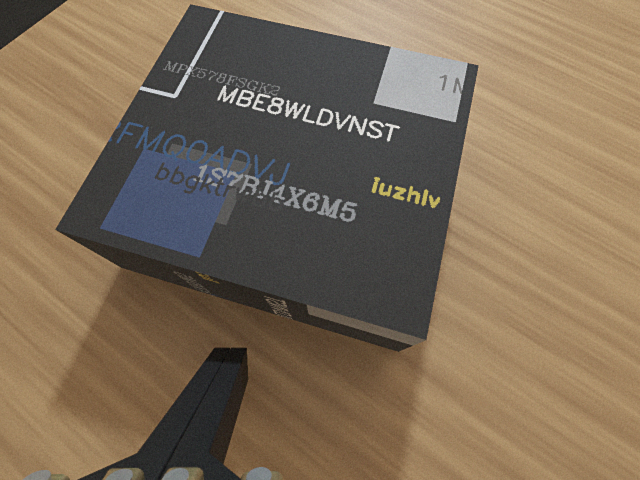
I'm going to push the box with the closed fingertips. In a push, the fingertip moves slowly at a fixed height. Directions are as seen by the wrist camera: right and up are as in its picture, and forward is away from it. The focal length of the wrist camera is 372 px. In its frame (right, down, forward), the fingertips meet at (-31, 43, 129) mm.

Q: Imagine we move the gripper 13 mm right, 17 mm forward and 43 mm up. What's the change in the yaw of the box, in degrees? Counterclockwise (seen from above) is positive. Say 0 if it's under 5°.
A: 0

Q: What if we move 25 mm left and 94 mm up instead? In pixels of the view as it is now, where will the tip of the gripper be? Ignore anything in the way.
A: (158, 94)
